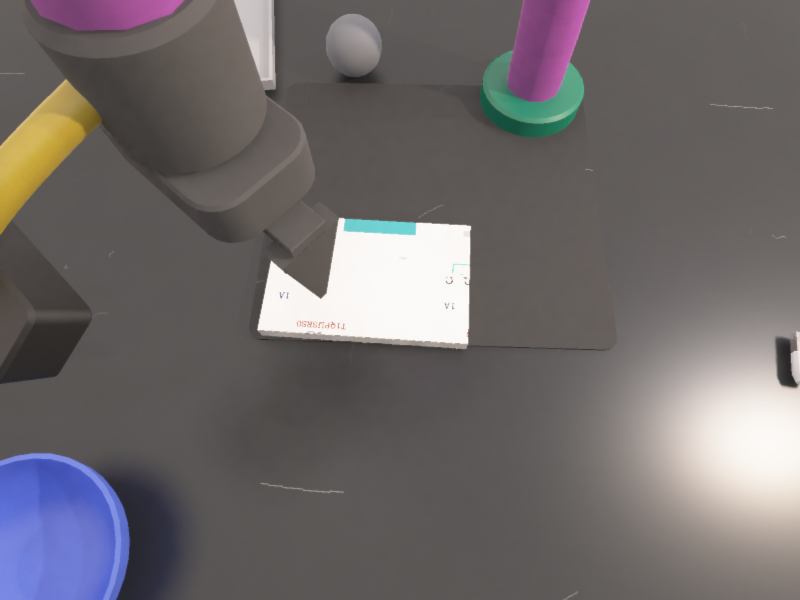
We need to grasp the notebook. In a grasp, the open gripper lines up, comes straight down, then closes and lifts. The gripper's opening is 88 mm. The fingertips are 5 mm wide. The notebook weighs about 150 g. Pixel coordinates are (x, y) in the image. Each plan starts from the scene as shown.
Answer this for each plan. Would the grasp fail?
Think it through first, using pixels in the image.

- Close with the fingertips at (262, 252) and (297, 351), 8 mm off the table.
Way in: clear.
The fingers overlap it by 5 mm from their tips.
They meet a corner or a slope.
That's too steep for friction to hold.
Answer: Yes

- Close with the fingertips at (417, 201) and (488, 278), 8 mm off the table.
Way in: clear.
The fingers overlap it by 5 mm from their tips.
They meet a corner or a slope.
That's too steep for friction to hold.
Answer: Yes
